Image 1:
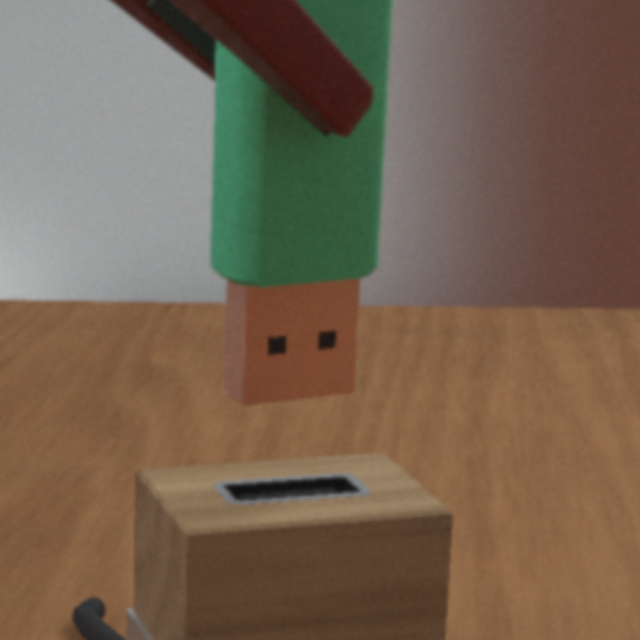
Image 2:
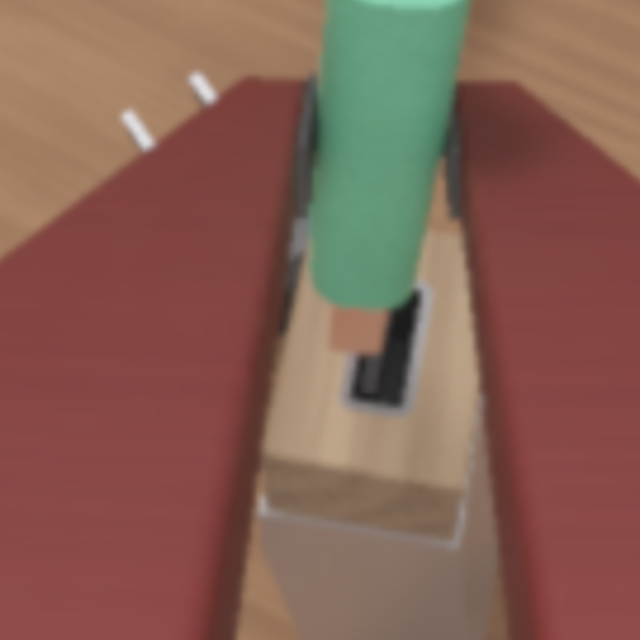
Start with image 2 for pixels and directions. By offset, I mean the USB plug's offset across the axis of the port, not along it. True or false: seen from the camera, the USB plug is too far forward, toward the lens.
False

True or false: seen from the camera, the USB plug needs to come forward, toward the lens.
True

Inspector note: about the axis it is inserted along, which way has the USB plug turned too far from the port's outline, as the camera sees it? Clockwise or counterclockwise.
counterclockwise

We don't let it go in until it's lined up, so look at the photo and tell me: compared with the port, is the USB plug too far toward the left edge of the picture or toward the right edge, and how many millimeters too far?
Toward the left edge, 3.1 mm

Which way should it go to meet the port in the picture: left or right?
Right

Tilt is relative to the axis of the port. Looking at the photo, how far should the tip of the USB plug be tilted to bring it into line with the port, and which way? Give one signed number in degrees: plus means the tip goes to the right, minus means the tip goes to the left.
2°

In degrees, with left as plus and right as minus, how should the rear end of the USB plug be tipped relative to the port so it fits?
+2°
